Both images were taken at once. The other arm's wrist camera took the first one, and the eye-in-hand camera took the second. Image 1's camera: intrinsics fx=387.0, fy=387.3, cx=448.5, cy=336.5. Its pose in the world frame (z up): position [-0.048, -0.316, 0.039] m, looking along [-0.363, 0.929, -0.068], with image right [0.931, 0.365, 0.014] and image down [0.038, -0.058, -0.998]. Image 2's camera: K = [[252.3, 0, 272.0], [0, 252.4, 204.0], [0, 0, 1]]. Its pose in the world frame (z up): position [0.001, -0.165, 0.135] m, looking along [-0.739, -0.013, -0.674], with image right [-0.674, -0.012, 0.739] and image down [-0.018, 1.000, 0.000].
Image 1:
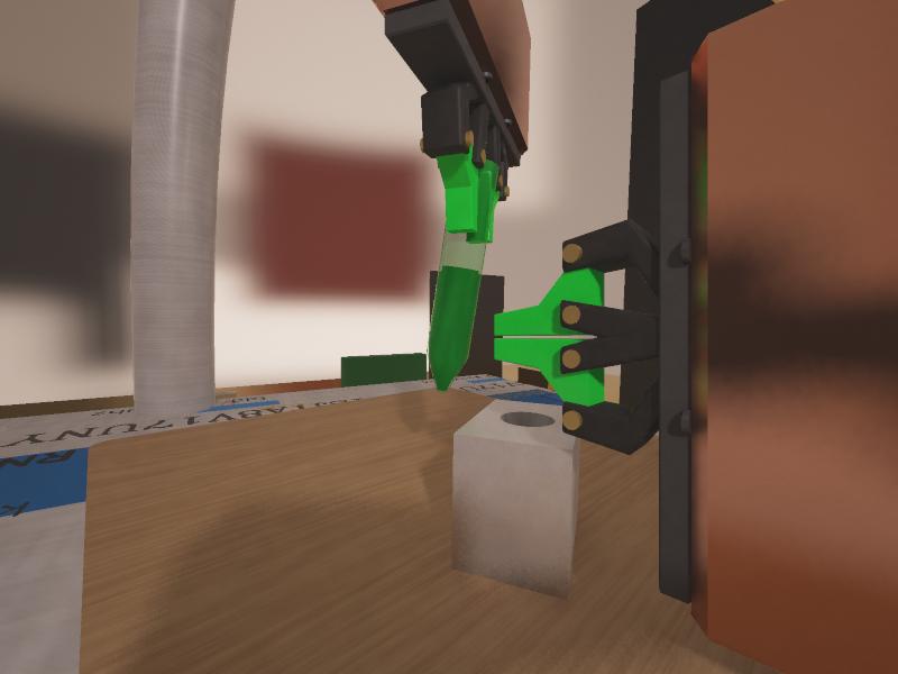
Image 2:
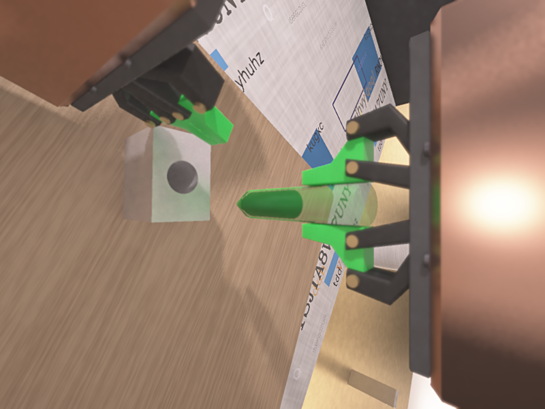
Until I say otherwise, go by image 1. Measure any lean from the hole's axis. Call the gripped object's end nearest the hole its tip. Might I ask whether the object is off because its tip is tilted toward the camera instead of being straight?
No

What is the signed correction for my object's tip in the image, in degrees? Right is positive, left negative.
8°

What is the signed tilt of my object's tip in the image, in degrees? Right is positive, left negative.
-8°

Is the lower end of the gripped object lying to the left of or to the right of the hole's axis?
left

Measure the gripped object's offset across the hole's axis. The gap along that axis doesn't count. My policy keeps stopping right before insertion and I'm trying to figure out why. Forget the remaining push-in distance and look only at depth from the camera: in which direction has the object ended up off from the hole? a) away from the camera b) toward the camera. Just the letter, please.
a

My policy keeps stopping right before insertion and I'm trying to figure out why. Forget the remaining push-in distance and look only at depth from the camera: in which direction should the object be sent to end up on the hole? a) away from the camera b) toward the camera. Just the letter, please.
b
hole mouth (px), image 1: (527, 418)
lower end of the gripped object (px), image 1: (441, 391)
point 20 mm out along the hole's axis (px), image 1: (528, 362)
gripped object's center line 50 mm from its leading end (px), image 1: (460, 272)
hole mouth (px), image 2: (183, 177)
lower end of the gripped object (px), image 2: (239, 204)
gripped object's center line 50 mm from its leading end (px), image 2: (290, 204)
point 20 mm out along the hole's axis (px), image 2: (202, 174)
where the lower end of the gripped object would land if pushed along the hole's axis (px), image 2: (235, 204)
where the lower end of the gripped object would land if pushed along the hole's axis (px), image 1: (441, 399)

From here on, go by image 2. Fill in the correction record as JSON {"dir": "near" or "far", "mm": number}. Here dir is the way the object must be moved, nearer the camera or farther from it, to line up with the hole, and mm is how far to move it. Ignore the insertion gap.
{"dir": "near", "mm": 36.9}
